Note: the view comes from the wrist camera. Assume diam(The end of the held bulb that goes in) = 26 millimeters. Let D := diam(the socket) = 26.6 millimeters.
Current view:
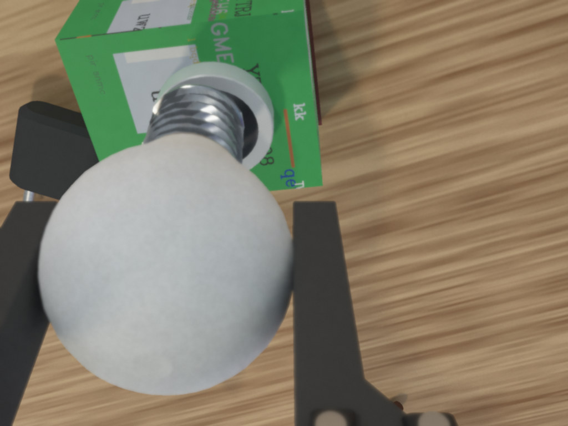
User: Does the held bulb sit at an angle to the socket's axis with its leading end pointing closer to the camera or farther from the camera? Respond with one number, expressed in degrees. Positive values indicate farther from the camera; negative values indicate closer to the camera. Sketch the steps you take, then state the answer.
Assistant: Leading end at (198,123)
50 mm back along its center line: (175,244)
If it were straight, that would be at (174,245)
The difference has a component of 1.8 px closer to the camera
At about 3.39 px/mm, that's 1.8 / 3.39 = 0.5 mm
Its rear end leans asin(0.5 / 50) = 1° that way, so its leading end points farther from the camera
Final answer: 1

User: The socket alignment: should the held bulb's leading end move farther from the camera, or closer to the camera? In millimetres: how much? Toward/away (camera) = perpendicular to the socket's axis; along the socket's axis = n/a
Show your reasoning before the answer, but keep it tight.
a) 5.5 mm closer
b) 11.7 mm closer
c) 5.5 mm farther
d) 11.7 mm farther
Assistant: Leading end at (198,123), socket at (212,130)
Gap along the axis ≈ 6.8 mm
Pushed straight in, it lands at (200,111)
Its miss has a component of 16.3 px closer to the camera
Scale that way ≈ 2.98 px/mm
Offset = 16.3 / 2.98 = 5.5 mm
Final answer: c

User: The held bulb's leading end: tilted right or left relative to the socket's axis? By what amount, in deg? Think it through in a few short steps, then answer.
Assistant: Leading end at (198,123)
50 mm back along its center line: (175,244)
If it were straight, that would be at (174,245)
The difference has a component of 0.4 px right
At about 4.68 px/mm, that's 0.4 / 4.68 = 0.1 mm
Its rear end leans asin(0.1 / 50) = 0° that way
Final answer: 0 degrees

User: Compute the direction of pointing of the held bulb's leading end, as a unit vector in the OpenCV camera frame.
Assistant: [0.00, -0.63, 0.78]

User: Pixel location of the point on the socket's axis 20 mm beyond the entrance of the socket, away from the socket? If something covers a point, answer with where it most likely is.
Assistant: (206,170)

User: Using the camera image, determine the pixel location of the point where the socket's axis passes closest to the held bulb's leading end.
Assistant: (210,143)

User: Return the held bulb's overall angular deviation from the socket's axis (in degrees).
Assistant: 1 degree
